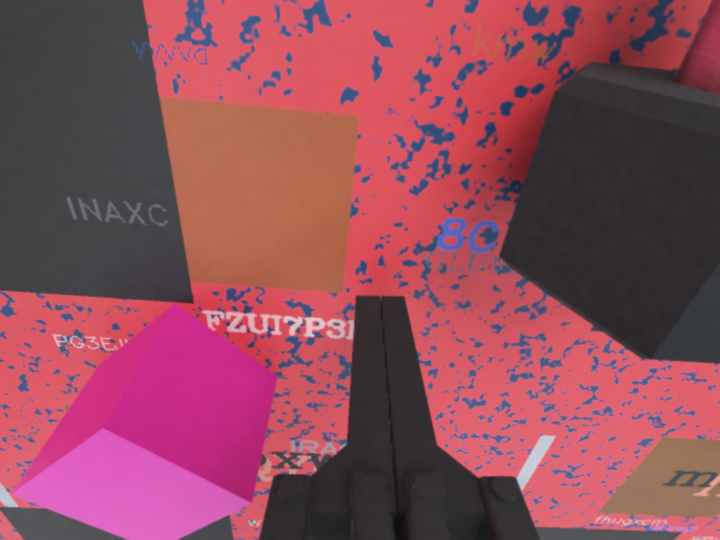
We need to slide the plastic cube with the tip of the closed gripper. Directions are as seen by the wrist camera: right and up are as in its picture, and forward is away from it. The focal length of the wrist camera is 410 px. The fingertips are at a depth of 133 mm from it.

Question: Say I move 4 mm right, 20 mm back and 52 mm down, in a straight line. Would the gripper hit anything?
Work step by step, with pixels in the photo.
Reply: Path of the gripper's tip: (379, 310) to (395, 504)
Height above the table: 8 mm to 54 mm
Nothing is in the way.
Answer: No.

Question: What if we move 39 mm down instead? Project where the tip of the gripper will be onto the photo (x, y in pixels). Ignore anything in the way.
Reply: (378, 431)

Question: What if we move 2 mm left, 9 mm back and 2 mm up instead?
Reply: (374, 308)

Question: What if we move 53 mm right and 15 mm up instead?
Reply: (543, 263)

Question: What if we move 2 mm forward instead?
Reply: (379, 310)

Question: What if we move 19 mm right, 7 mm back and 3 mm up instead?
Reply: (441, 303)

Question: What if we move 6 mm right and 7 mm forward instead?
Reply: (396, 308)
